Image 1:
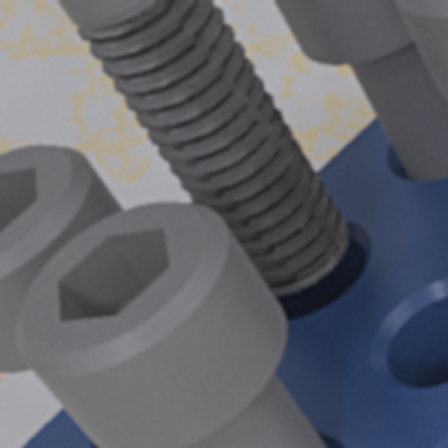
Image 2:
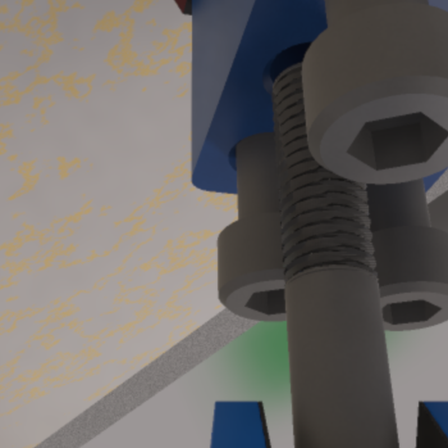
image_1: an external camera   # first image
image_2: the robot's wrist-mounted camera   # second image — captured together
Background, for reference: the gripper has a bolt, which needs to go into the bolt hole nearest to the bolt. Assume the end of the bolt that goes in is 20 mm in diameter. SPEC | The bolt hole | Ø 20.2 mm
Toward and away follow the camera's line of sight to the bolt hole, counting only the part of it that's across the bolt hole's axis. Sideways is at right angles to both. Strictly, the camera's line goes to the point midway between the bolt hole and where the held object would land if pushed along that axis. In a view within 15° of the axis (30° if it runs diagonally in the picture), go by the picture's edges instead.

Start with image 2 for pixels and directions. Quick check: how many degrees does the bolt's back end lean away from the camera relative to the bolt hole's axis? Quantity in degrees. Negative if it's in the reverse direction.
0.0

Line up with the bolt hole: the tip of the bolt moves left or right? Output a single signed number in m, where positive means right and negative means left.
0.0000

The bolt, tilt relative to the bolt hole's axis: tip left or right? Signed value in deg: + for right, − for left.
0.0

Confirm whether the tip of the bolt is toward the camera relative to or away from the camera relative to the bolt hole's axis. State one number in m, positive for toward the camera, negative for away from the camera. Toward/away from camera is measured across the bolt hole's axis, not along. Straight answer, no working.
0.0000
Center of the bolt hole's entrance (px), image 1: (307, 270)
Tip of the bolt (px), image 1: (299, 256)
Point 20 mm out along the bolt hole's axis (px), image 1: (250, 179)
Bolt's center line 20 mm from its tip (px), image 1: (241, 165)
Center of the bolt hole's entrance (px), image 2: (311, 75)
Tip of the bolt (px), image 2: (312, 85)
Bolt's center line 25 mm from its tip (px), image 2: (320, 171)
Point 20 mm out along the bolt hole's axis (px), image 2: (317, 142)
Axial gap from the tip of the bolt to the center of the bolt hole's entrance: 0.0031 m
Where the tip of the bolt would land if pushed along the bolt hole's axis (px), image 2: (311, 75)
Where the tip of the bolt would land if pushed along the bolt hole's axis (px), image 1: (307, 270)
